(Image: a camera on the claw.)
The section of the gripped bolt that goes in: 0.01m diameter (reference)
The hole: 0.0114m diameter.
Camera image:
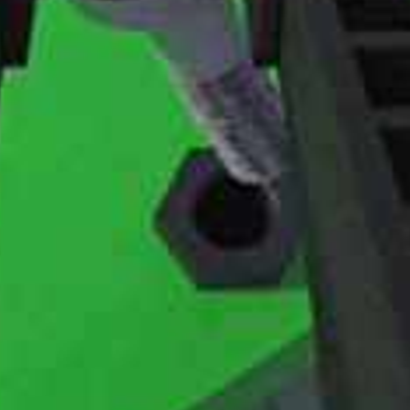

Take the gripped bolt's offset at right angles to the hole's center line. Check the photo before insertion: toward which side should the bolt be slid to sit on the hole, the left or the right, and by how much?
The left, 1.6 mm
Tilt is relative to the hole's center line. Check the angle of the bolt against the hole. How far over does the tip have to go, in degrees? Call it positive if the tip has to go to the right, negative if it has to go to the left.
-16°
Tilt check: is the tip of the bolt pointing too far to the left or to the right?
right
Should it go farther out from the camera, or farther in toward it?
Farther out from the camera, 2.6 mm.
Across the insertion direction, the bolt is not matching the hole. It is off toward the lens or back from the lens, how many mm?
Toward the lens, 2.6 mm.
